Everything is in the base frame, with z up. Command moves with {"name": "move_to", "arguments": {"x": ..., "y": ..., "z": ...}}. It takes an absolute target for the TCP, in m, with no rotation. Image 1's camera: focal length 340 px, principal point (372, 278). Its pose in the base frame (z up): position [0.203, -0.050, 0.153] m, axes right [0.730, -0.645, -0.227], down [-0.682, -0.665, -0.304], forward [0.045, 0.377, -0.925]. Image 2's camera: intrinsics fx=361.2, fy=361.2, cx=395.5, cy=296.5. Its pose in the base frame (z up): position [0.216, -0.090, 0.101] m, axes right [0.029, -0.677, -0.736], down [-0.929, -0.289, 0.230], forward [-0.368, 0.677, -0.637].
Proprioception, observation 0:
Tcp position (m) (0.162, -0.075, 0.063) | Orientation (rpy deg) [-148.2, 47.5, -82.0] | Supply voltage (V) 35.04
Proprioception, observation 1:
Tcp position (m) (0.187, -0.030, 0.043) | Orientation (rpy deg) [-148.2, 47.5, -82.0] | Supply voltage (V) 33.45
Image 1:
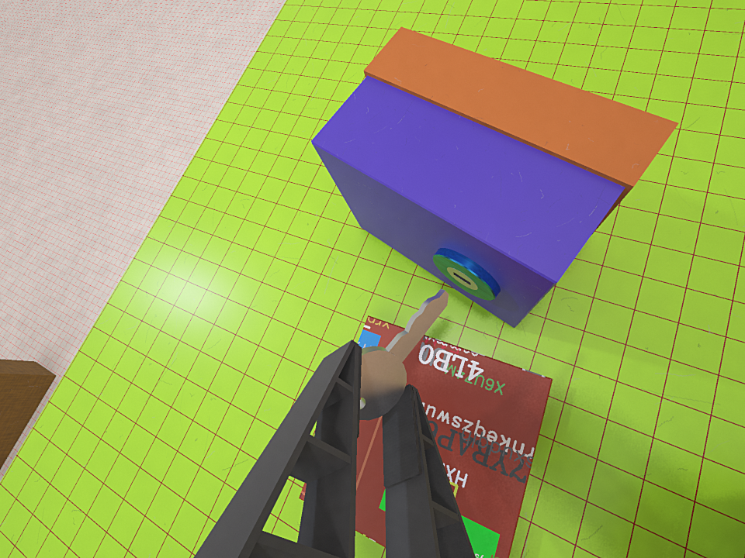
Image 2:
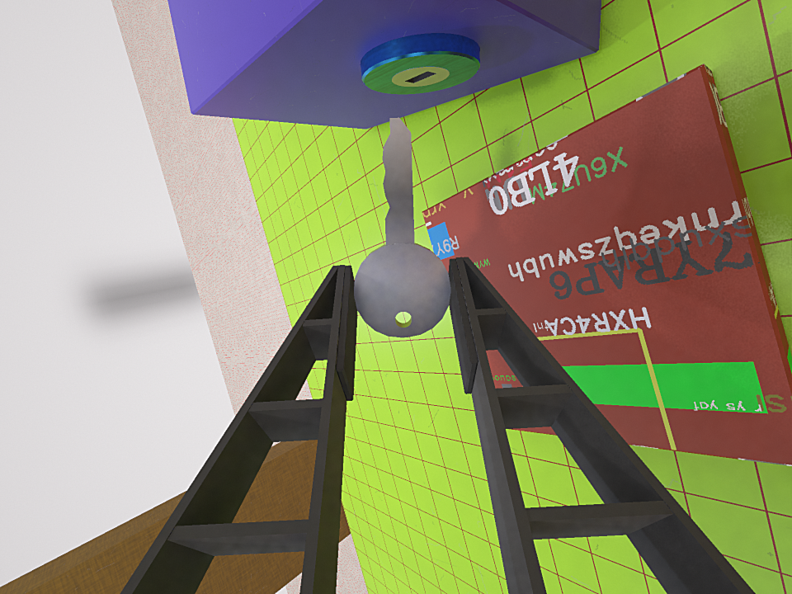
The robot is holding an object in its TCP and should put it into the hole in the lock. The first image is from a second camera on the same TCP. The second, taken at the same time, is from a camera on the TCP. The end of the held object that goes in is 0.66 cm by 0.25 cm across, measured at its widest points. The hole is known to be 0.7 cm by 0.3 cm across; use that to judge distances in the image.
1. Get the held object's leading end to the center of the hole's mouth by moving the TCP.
{"name": "move_to", "arguments": {"x": 0.196, "y": -0.029, "z": 0.035}}
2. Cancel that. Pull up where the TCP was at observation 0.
(0.162, -0.075, 0.063)
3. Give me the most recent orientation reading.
[-148.2, 47.5, -82.0]
